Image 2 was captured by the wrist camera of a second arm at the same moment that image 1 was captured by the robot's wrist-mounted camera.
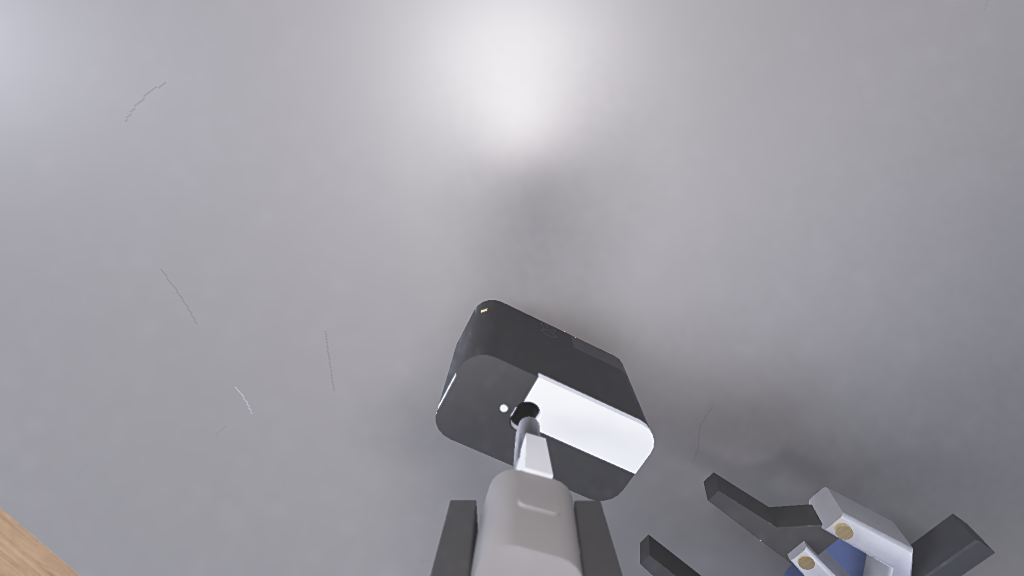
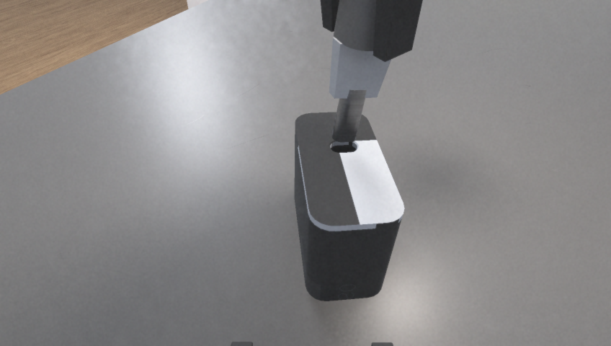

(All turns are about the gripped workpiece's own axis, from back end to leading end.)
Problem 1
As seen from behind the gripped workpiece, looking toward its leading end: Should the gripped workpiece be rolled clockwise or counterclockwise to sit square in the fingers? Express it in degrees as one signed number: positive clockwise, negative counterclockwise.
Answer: -16

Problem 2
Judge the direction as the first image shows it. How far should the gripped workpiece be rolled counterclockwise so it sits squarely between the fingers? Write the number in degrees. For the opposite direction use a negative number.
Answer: +16

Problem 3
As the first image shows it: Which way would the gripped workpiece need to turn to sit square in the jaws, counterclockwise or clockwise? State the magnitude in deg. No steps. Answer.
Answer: 16 deg counterclockwise
